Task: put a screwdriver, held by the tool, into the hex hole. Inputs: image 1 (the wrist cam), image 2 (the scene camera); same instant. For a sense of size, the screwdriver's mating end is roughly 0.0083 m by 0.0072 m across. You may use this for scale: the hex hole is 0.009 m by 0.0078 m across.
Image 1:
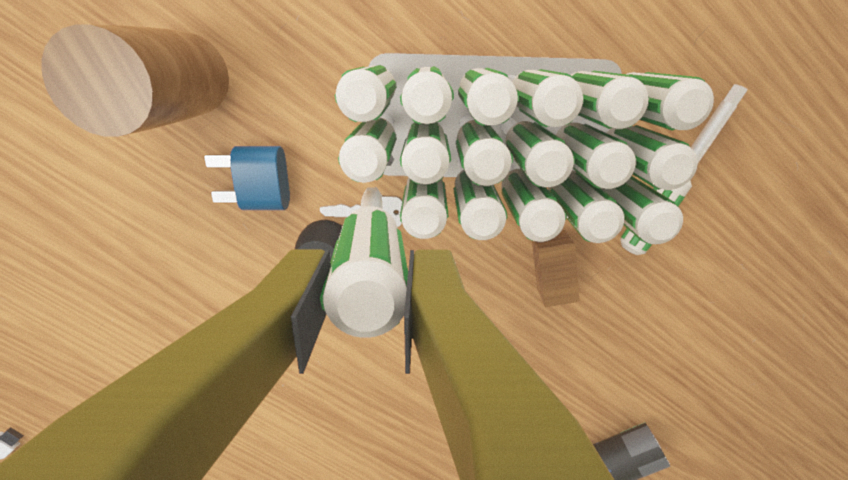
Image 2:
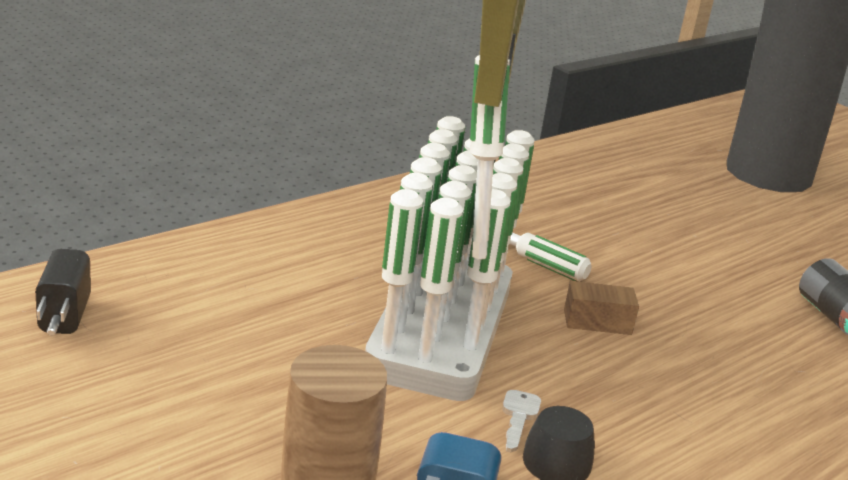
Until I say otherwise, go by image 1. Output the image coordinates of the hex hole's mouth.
(387, 159)

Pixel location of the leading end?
(372, 195)

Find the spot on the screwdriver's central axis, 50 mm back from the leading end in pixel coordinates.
(370, 226)

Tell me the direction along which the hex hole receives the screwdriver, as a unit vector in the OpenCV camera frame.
[0.00, -0.38, 0.93]

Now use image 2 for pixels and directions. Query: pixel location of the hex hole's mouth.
(462, 367)

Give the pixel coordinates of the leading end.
(479, 257)

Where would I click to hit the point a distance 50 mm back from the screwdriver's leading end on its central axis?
(485, 168)

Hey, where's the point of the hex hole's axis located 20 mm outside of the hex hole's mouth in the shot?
(467, 338)

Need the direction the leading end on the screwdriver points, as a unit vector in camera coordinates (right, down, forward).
[-0.04, 0.93, 0.36]

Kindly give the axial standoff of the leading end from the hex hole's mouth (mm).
72 mm

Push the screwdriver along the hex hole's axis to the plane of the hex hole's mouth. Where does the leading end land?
(461, 367)

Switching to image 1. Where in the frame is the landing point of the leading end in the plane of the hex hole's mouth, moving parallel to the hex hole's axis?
(386, 158)

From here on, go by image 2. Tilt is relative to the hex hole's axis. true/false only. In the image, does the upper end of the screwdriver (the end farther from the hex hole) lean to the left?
true

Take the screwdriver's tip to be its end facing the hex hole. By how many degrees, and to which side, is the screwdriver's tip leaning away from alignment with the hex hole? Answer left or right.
5 degrees, right

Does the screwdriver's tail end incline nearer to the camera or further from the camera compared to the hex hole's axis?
further

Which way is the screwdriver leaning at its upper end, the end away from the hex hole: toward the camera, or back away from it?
Back away from it
